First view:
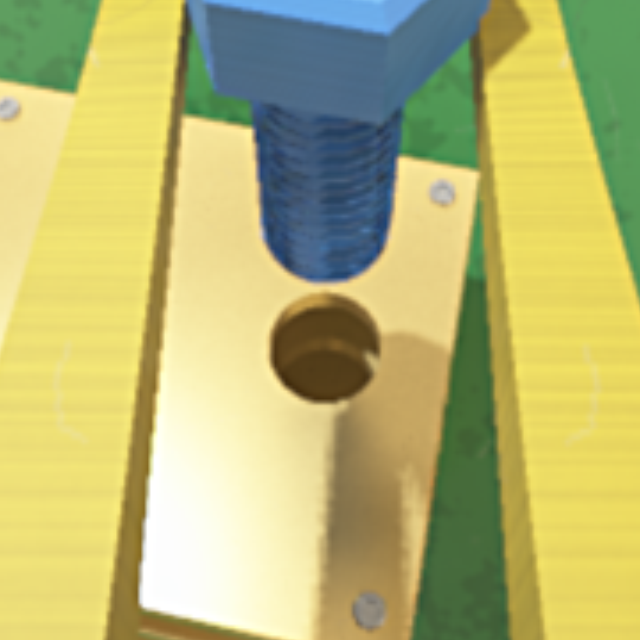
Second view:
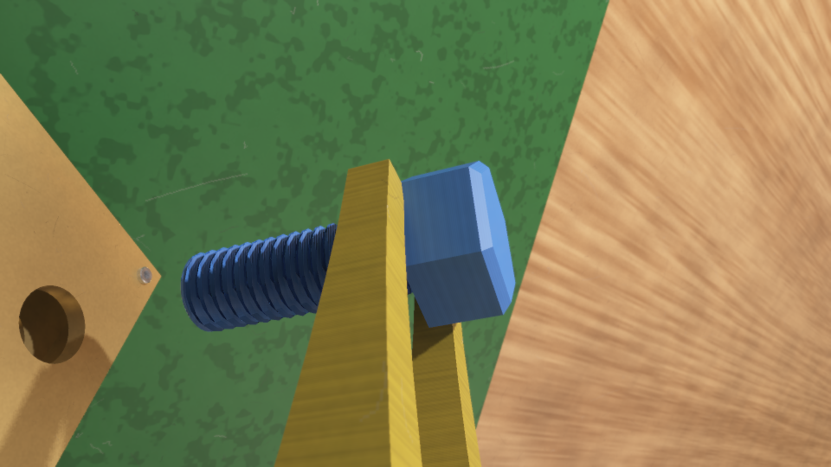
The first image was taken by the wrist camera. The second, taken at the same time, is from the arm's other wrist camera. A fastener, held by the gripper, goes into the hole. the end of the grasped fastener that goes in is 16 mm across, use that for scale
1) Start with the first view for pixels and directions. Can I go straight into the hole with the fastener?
Yes. It's lined up and straight, so slide it straight in.
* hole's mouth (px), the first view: (325, 346)
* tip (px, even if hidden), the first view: (326, 226)
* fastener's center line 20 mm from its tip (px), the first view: (327, 138)
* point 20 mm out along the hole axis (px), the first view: (325, 286)
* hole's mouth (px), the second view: (53, 324)
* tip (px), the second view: (204, 293)
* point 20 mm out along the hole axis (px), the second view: (132, 307)
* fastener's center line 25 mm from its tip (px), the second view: (320, 269)
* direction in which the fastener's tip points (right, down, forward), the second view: [-0.95, 0.20, 0.25]
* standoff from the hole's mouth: 36.8 mm
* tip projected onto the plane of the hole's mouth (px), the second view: (54, 324)
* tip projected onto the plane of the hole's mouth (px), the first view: (325, 346)
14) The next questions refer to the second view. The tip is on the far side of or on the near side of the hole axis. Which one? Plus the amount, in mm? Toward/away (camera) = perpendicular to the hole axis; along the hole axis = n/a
0.0 mm
